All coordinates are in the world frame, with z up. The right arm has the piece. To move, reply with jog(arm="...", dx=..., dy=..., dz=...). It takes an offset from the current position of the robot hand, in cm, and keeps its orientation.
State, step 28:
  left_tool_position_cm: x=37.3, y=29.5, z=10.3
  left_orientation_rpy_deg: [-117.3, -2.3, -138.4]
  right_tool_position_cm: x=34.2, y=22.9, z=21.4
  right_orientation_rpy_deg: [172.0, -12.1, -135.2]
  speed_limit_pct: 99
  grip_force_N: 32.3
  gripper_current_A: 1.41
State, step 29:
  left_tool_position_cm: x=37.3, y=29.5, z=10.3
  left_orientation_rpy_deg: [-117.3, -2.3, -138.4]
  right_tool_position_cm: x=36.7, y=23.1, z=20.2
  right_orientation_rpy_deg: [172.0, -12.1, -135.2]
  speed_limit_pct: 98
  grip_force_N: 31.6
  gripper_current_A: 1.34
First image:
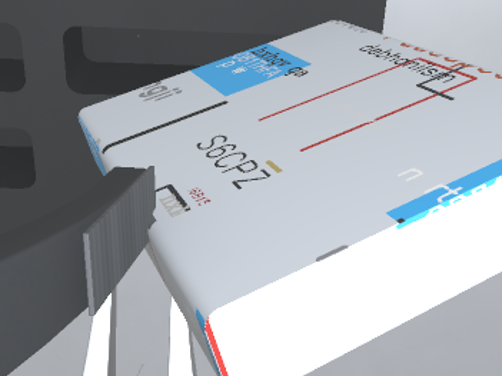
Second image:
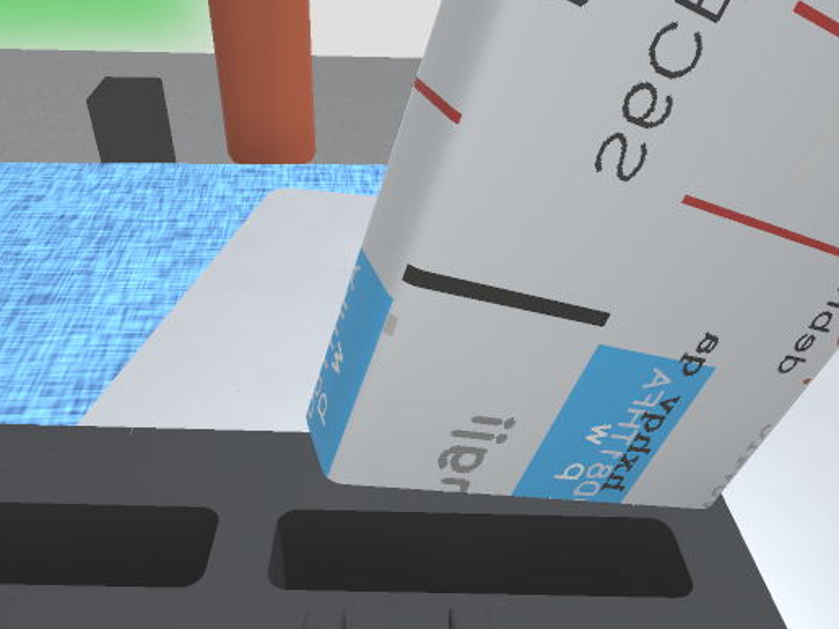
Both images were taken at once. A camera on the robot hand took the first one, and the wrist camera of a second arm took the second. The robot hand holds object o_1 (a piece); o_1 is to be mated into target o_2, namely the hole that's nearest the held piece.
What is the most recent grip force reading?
31.6 N
